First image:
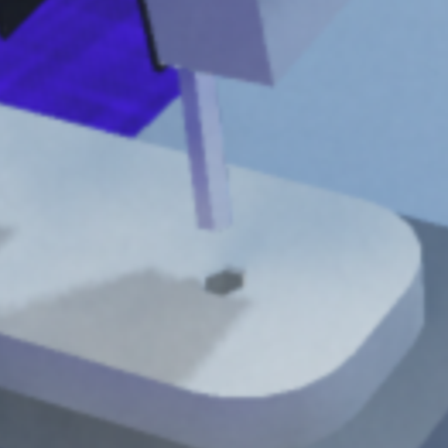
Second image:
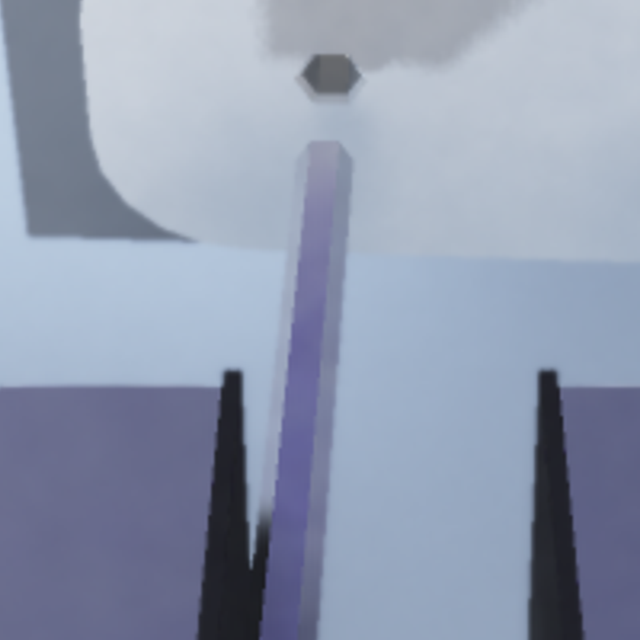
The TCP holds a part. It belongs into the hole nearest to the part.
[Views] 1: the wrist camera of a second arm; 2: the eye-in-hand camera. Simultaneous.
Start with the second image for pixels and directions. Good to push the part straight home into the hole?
Yes. It's lined up and straight, so push it straight in.
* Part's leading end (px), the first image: x=215, y=222
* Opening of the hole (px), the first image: x=222, y=279
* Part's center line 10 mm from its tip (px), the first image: x=205, y=140
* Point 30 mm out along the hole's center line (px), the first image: x=191, y=33
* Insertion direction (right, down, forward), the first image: [0.06, 0.81, 0.58]
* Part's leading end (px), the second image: x=325, y=156
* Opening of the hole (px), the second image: x=331, y=79
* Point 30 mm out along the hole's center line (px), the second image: x=298, y=451
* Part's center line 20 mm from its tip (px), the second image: x=301, y=412
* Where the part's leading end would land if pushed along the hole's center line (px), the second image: x=332, y=79
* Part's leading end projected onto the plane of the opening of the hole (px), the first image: x=222, y=279
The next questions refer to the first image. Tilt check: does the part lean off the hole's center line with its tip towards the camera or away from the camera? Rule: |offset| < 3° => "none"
none
